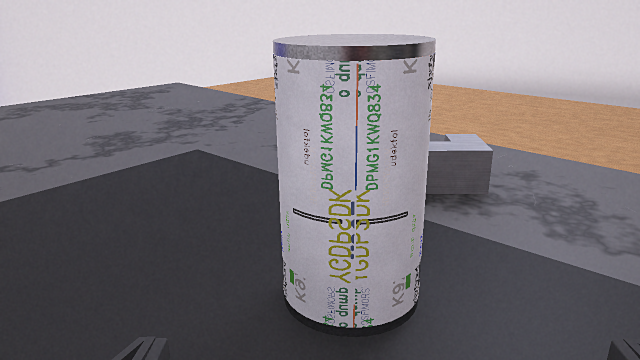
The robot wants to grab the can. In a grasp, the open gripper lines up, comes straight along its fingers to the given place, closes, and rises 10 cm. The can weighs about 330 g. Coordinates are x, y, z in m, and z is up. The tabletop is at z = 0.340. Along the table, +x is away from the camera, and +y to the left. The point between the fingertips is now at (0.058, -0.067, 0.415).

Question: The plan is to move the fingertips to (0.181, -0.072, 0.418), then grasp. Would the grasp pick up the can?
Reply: Yes.

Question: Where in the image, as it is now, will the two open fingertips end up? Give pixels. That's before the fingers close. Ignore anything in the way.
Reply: (263, 148) and (457, 147)

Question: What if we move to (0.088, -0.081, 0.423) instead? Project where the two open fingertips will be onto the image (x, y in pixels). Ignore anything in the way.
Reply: (260, 236) and (604, 236)

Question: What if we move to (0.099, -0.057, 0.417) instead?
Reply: (177, 241) and (484, 241)

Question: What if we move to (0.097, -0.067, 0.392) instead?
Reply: (219, 324) and (513, 325)

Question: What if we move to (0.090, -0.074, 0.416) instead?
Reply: (235, 261) and (565, 261)

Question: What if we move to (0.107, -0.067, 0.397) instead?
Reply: (224, 287) and (502, 287)
